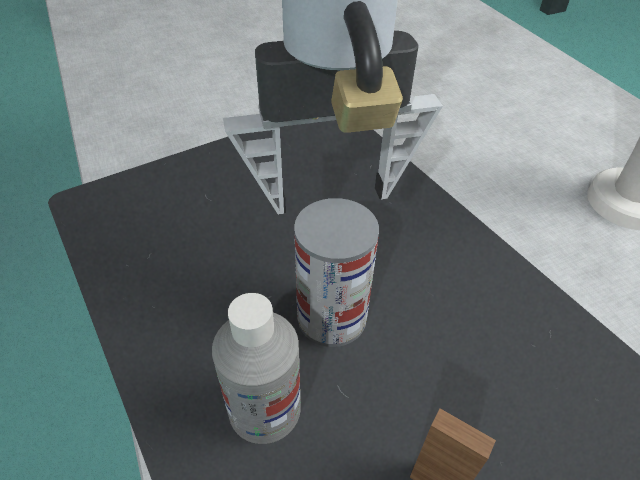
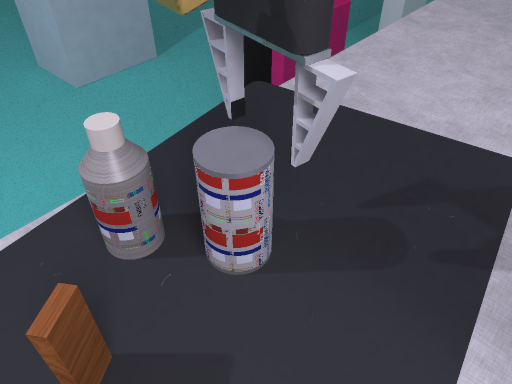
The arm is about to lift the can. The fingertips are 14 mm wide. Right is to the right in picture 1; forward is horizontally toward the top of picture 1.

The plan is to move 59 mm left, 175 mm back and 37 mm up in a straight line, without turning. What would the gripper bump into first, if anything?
Nothing
